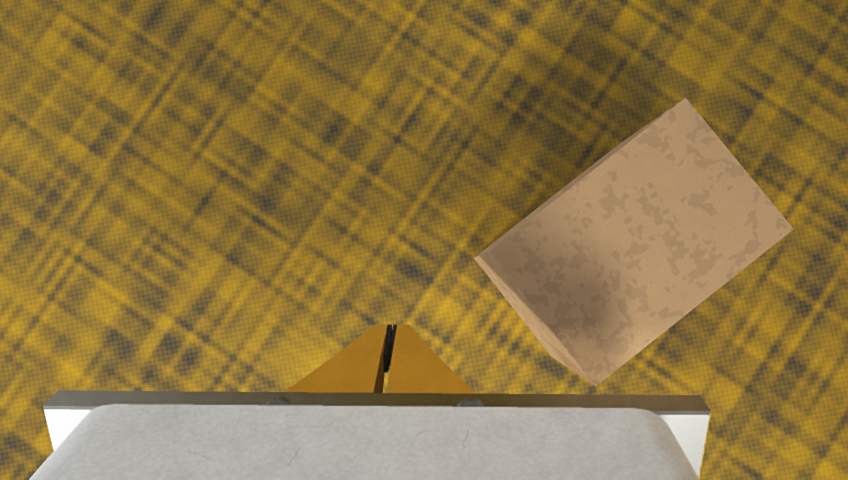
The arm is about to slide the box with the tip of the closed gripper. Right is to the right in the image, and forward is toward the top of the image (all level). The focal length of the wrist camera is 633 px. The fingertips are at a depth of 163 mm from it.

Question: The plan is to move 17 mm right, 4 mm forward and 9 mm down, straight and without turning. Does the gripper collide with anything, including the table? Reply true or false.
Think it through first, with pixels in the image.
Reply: Path of the gripper's tip: (392, 332) to (458, 316)
Height above the table: 47 mm to 38 mm
Nothing is in the way.
Answer: false

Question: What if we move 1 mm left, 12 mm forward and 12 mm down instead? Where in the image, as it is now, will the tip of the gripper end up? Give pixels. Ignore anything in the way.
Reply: (392, 283)

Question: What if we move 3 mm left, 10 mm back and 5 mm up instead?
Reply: (380, 375)
